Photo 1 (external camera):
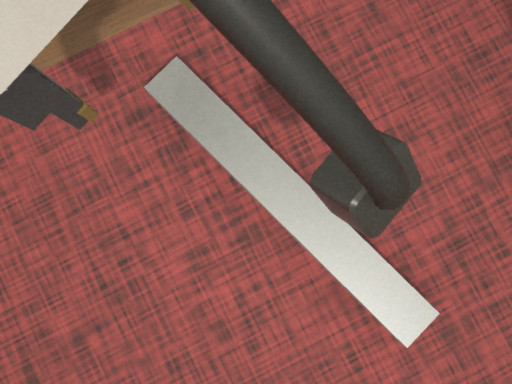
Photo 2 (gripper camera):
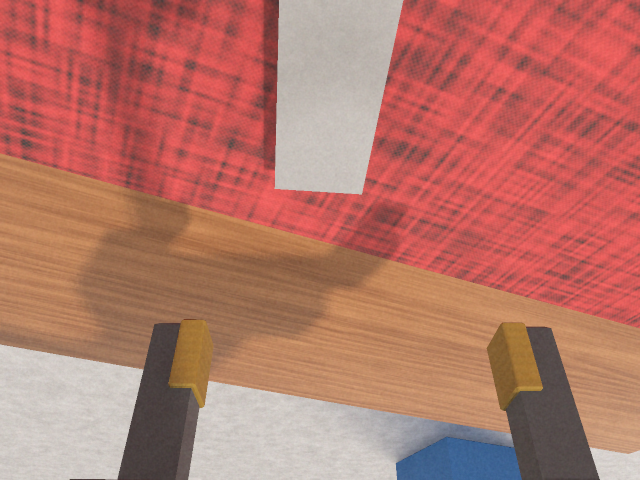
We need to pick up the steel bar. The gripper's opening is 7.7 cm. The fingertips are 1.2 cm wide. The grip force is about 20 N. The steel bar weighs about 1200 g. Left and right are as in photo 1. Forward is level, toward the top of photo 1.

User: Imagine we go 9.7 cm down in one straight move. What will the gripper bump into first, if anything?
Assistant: The table
